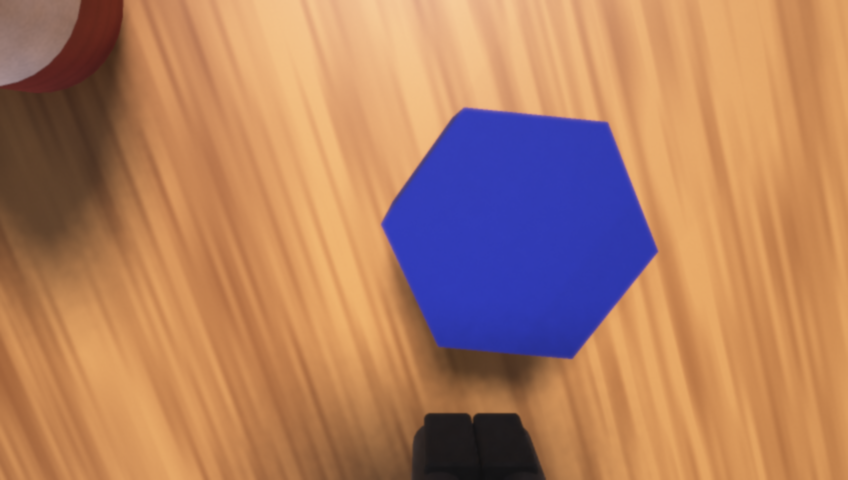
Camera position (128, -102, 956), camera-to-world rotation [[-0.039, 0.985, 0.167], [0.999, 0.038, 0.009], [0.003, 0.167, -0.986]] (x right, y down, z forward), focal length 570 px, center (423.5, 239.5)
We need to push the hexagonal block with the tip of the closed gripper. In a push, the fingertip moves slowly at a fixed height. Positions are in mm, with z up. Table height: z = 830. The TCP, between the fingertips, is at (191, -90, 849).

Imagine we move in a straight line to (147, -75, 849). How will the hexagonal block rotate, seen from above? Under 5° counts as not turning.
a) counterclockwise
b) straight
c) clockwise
a
